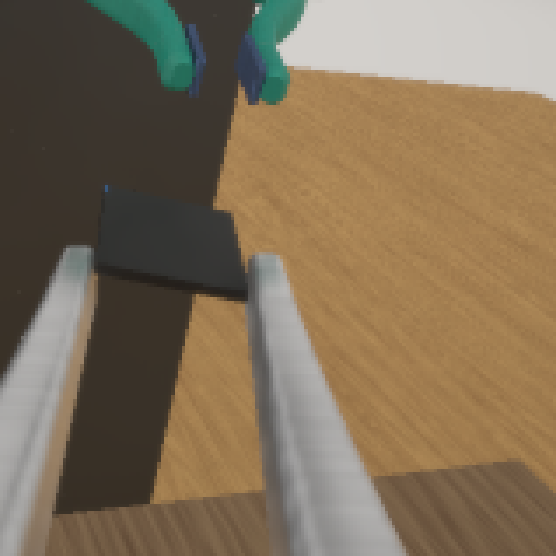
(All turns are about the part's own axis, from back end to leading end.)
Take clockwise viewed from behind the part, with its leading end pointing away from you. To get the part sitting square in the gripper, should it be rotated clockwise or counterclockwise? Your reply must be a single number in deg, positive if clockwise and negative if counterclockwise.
-12

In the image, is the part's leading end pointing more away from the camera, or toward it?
Away

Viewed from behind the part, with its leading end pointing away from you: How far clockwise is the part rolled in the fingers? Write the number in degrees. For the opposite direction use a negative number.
+12
